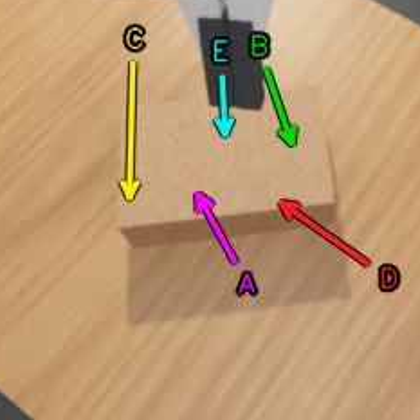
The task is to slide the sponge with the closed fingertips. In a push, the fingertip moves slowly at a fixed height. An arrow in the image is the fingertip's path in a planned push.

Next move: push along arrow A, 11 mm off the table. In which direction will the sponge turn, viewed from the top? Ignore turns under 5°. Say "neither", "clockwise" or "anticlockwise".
clockwise
